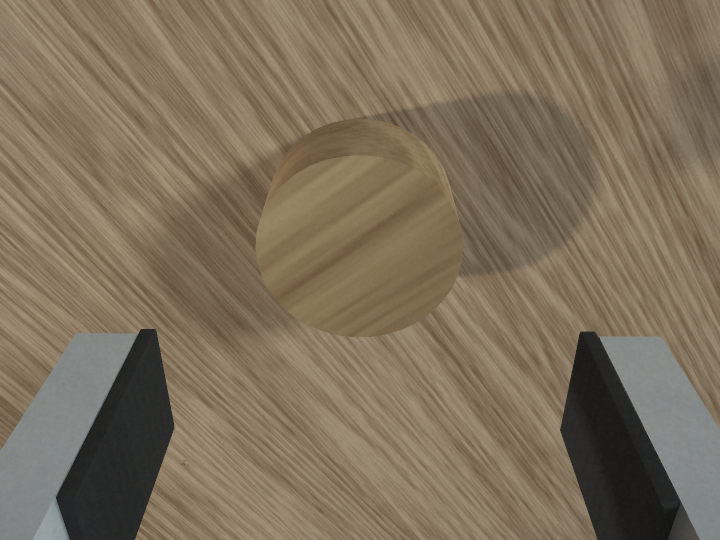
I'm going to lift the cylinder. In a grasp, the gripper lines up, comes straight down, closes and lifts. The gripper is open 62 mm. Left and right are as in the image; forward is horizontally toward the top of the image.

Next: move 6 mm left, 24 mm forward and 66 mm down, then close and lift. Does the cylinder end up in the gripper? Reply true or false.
false

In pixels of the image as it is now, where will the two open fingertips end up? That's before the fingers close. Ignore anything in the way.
[203, 101] and [483, 102]

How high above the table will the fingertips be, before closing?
6 mm

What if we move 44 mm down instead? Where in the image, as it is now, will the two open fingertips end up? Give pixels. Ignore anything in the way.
[221, 244] and [515, 245]
